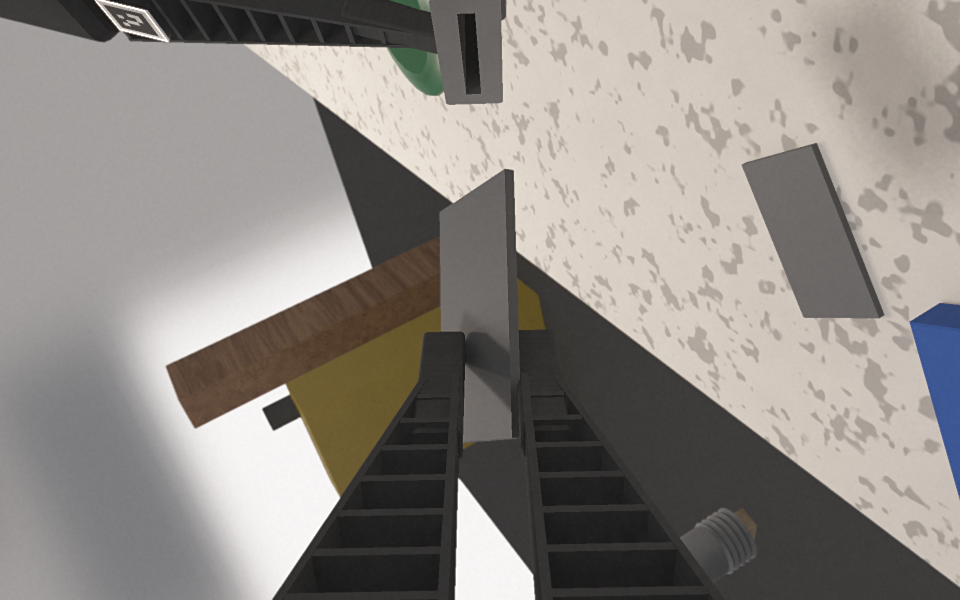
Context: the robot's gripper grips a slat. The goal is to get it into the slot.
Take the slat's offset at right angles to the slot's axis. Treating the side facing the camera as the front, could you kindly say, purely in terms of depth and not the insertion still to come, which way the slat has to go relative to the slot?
Toward the front
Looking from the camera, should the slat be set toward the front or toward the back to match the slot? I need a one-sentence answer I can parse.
It should be set toward the front.
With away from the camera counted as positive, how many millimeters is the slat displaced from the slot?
12.5 mm
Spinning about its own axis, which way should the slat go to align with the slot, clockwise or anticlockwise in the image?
It should go anticlockwise.
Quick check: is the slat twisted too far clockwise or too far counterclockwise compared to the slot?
clockwise
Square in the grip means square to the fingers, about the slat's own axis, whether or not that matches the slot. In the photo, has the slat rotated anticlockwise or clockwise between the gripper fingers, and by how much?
It has rotated 28° clockwise between the fingers.
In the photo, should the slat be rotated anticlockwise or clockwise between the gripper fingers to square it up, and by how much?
It should be rotated 28° anticlockwise between the fingers.
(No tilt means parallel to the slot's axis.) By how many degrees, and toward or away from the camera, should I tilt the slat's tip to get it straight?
2 degrees, away from the camera.
